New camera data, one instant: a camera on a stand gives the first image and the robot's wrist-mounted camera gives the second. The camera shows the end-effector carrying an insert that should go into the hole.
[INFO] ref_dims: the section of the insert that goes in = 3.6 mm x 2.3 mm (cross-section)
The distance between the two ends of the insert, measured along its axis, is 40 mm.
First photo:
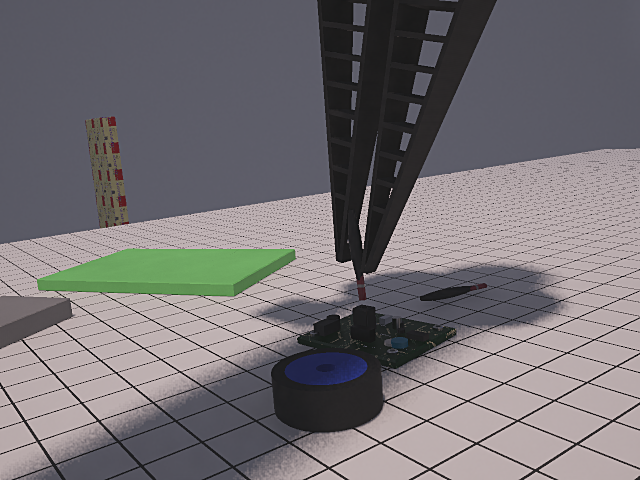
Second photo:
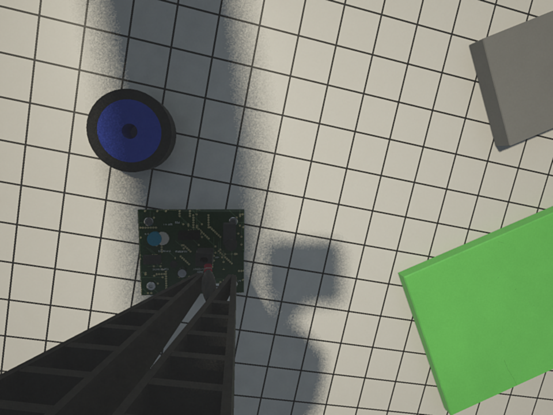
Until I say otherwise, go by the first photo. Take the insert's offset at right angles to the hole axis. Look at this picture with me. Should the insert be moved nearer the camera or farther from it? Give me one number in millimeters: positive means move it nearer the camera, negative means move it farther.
+3.0 mm

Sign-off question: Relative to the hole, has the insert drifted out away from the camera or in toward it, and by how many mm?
Out away from the camera, 3.0 mm

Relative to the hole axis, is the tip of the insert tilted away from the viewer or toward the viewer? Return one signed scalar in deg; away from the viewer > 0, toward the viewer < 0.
-3

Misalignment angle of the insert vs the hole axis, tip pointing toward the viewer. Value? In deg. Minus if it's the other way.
3

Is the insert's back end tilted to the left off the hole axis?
yes

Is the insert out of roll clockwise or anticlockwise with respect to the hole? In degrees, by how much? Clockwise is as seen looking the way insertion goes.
Hard to tell from this view: somewhere between 27° clockwise and 4° anticlockwise. A closer look or another angle would help.

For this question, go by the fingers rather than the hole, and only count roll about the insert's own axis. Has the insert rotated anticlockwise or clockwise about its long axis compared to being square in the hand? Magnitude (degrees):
Hard to tell from this view: somewhere between 15° clockwise and 16° anticlockwise. I'd look again from closer, or from another side.
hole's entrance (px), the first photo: (363, 307)
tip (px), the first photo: (362, 299)
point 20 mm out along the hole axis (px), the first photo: (361, 262)
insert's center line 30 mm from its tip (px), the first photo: (354, 232)
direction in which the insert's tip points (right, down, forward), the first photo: [0.13, 0.98, 0.12]
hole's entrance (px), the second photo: (203, 259)
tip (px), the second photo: (208, 265)
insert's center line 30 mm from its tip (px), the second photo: (209, 289)
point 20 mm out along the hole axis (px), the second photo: (199, 273)
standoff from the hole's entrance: 0.0025 m
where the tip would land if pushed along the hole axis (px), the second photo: (208, 264)
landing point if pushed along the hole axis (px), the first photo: (363, 305)
